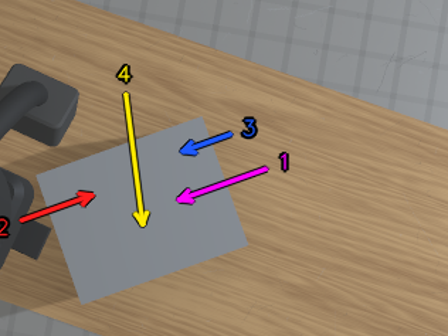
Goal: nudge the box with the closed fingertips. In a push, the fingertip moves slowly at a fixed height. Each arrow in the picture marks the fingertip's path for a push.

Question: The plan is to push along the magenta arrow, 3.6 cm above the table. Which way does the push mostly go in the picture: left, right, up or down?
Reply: left

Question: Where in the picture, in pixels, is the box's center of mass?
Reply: (142, 210)

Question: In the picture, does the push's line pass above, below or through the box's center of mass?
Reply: Through it

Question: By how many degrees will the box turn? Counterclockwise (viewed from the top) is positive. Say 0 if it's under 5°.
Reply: 0
